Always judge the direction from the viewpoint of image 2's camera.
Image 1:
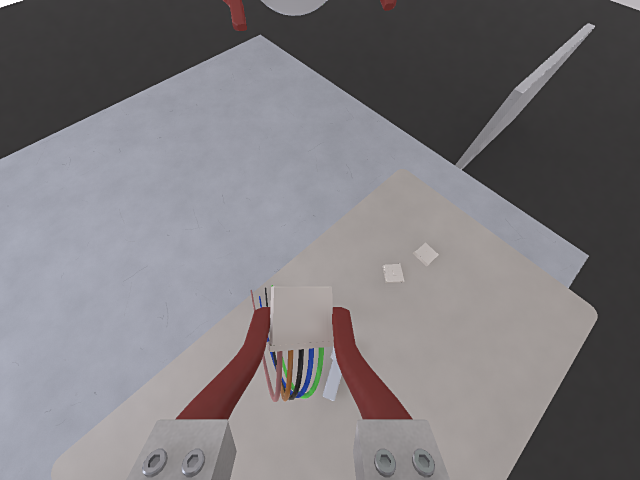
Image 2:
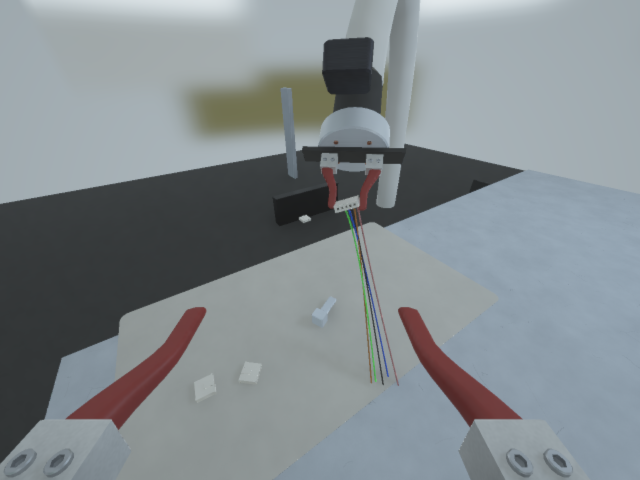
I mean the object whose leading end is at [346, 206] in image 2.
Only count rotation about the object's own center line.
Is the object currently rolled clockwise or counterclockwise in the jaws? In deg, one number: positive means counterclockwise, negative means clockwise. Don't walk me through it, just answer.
19
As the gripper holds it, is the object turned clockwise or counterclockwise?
counterclockwise
